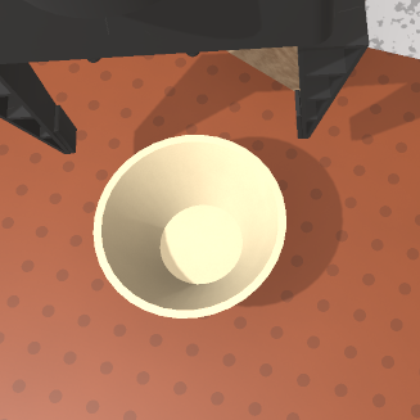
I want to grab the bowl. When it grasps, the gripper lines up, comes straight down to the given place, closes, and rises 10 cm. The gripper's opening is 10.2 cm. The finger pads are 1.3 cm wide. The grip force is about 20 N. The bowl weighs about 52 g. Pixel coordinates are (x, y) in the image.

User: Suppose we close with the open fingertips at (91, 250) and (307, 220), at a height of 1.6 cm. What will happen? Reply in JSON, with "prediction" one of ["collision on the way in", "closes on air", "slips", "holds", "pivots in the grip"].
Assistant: {"prediction": "holds"}
